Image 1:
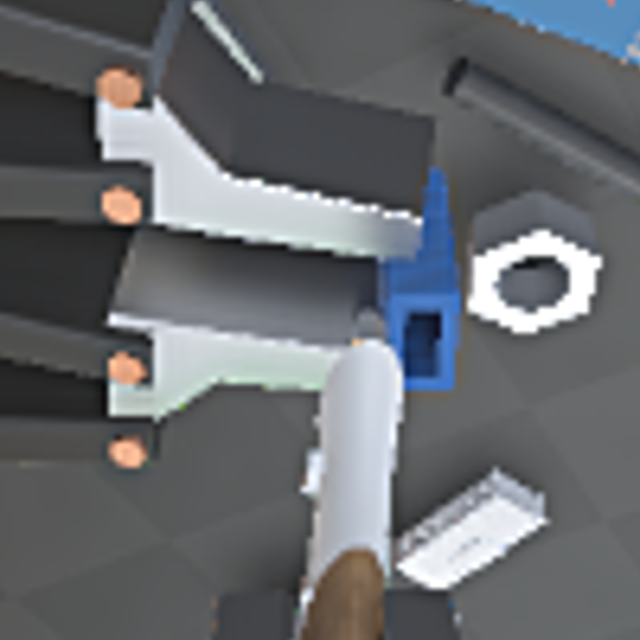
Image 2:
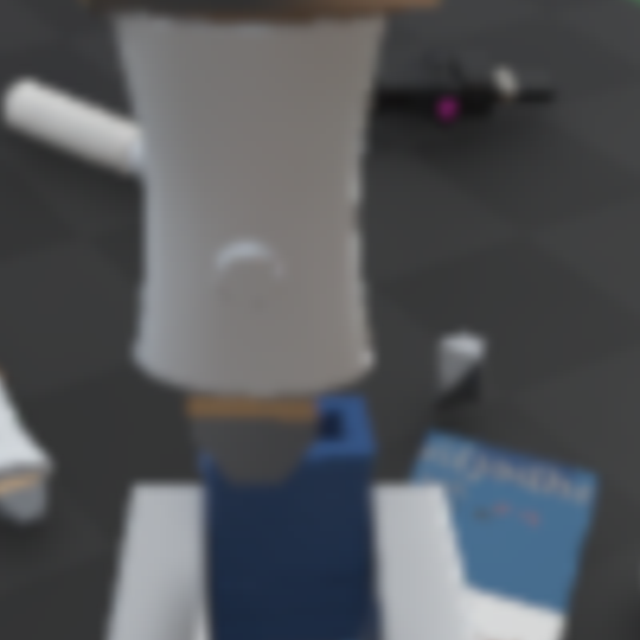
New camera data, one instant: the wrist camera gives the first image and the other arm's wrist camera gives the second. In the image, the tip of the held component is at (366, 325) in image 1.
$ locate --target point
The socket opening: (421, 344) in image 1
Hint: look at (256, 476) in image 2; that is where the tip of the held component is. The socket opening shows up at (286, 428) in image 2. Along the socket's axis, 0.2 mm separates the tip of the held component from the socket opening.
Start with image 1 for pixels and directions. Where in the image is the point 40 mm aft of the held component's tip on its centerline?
(345, 586)
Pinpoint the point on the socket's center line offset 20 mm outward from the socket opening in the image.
(433, 467)
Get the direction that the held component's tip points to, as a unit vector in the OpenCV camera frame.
[0.08, -0.73, 0.68]
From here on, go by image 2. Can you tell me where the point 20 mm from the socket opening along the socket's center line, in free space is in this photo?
(289, 233)
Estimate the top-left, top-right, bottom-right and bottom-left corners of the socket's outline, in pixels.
(224, 416), (342, 410), (349, 439), (228, 446)
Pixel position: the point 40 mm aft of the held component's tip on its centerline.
(248, 60)
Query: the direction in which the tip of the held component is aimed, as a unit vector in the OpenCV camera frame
[0.02, 0.72, 0.69]
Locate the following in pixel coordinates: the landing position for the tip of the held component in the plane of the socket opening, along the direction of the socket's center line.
(256, 478)
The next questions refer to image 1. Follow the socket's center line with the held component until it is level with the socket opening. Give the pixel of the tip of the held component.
(366, 323)
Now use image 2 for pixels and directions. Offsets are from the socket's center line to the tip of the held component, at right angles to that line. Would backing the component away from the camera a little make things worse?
No
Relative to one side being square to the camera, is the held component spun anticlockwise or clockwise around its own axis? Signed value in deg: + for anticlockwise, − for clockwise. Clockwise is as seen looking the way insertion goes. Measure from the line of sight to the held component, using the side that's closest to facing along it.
-4
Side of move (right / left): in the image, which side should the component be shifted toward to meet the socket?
Right
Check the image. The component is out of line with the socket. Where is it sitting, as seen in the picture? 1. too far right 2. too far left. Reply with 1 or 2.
2
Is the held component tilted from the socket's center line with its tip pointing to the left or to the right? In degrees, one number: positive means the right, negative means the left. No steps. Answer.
1
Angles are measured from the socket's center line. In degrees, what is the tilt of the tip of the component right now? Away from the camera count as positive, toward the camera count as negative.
+5°
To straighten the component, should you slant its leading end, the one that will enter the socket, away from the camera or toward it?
toward
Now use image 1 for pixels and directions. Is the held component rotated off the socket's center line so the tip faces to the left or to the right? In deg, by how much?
Right, 5°
